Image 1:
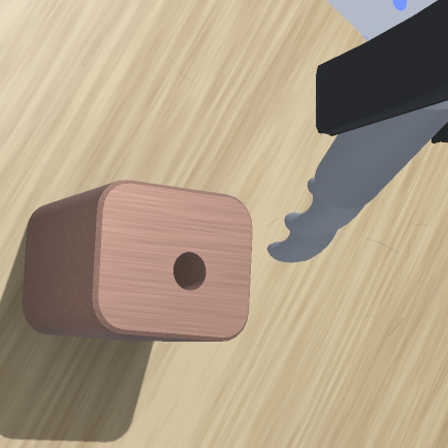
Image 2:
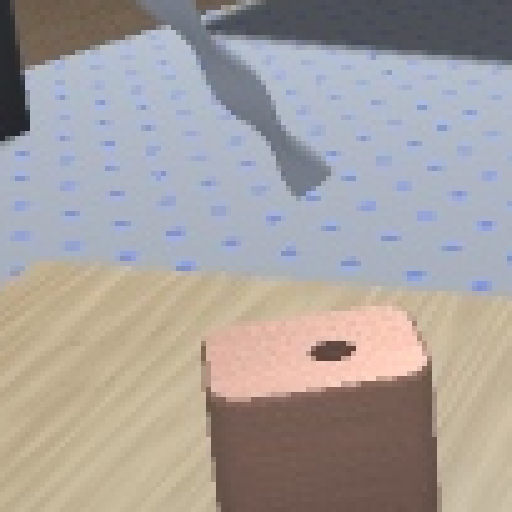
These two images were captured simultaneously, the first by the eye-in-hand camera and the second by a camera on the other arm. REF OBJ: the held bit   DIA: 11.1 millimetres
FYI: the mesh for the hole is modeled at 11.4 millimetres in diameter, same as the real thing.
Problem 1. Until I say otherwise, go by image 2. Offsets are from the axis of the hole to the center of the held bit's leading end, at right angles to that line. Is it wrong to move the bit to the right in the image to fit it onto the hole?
No
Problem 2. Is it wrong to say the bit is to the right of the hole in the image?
Yes
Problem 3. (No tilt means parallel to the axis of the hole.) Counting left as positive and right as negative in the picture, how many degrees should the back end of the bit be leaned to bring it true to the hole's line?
-33°
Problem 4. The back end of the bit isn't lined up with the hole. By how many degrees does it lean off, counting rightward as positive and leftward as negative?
-33°
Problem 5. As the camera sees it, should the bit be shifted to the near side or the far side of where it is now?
the near side
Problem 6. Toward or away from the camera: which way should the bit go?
Toward the camera
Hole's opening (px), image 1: (189, 271)
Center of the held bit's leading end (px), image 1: (290, 251)
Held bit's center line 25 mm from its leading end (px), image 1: (308, 228)
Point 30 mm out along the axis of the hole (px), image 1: (258, 262)
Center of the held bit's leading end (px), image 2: (315, 184)
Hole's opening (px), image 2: (332, 351)
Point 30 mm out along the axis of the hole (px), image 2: (323, 237)
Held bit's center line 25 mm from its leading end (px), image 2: (249, 102)
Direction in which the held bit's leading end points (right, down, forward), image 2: [0.55, 0.76, 0.33]
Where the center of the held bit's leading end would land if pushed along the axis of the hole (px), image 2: (328, 348)
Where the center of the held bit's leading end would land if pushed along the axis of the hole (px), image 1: (187, 265)
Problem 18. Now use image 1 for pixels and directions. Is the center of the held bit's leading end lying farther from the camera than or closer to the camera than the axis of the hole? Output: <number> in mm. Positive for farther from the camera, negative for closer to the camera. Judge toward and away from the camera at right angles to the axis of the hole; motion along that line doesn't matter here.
-0.4
